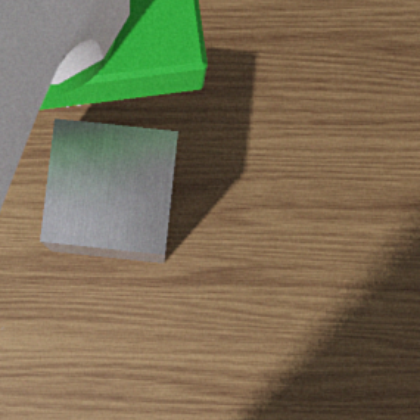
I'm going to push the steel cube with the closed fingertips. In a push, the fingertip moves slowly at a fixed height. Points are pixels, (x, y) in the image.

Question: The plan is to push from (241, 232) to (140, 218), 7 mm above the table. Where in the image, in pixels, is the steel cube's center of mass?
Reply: (111, 194)

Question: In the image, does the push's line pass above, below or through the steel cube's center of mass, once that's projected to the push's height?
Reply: Below it

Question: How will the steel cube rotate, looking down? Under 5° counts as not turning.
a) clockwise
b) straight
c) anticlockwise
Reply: a
